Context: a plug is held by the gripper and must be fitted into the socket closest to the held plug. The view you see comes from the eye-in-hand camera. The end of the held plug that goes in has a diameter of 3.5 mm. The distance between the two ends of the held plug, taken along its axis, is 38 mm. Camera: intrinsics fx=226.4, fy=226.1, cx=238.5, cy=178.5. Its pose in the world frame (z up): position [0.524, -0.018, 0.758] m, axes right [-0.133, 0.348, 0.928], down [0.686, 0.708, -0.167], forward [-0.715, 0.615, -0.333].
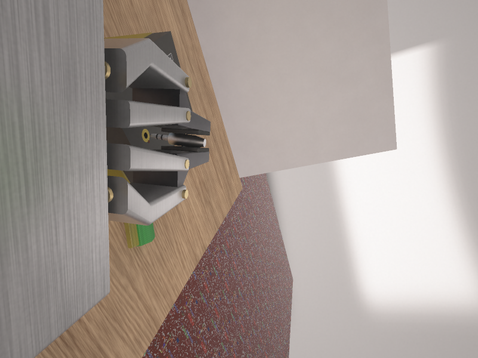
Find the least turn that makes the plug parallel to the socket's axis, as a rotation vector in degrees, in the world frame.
[7, -5, 1]

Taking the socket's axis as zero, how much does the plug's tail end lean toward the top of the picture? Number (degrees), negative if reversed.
-8

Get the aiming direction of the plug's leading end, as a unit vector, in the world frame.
[-0.08, -0.36, -0.93]

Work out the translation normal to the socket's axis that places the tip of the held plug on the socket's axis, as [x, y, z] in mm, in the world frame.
[1.5, -1.3, 0.3]

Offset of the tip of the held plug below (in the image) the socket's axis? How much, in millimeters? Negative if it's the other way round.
0
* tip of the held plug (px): x=151, y=135
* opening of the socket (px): x=145, y=135
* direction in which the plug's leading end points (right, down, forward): [-0.98, -0.15, 0.15]
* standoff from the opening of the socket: 3 mm
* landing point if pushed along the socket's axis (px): x=147, y=135
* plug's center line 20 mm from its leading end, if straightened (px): x=179, y=135
